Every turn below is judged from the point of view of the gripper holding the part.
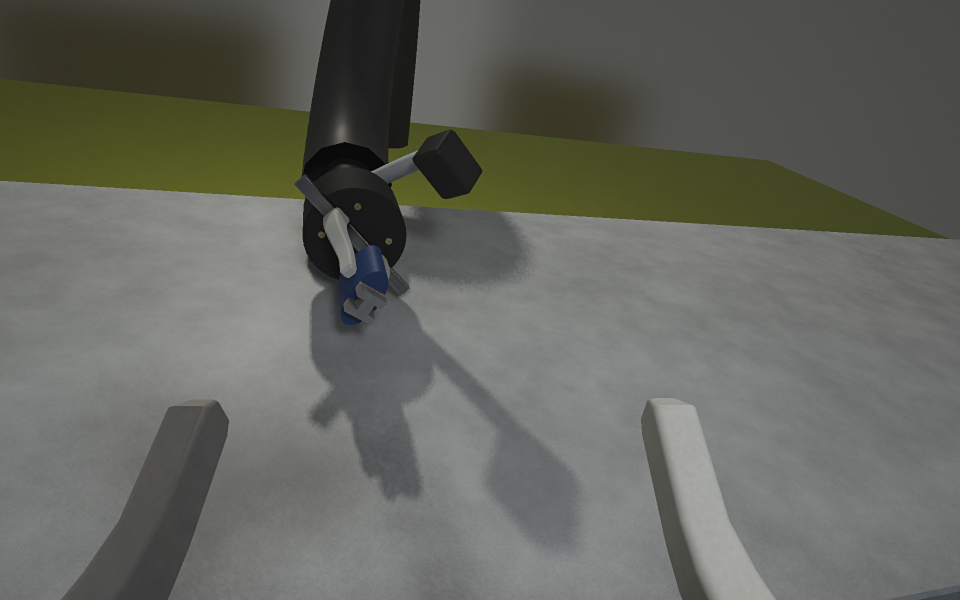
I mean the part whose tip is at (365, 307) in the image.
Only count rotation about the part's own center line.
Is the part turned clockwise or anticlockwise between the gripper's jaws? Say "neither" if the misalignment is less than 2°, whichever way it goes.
Clockwise
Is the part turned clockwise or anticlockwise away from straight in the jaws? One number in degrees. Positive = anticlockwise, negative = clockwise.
-16
